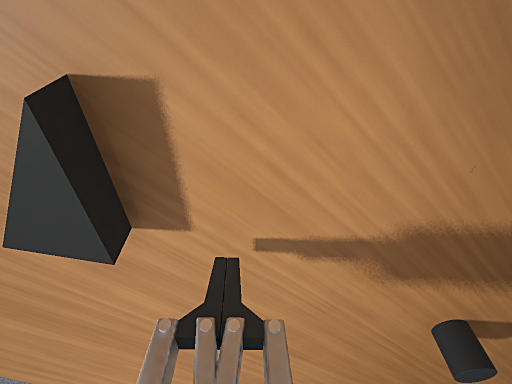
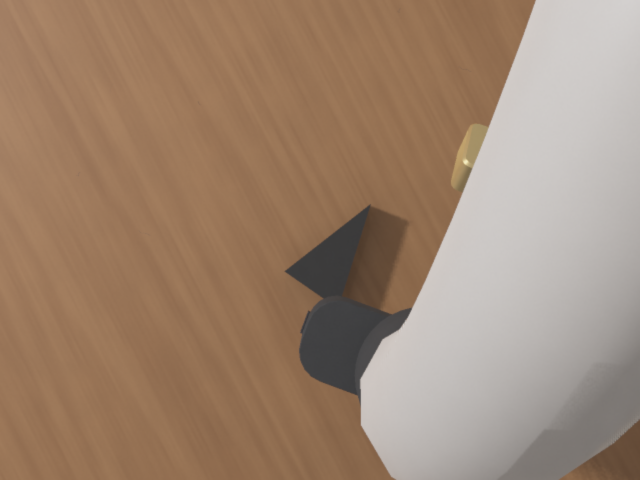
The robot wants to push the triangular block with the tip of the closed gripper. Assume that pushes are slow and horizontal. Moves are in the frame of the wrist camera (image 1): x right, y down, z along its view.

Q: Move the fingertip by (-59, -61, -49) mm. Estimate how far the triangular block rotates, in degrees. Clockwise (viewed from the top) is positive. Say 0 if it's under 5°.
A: -23

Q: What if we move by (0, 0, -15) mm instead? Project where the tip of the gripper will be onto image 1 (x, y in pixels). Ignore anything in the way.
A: (223, 273)

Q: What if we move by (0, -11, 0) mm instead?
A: (227, 240)
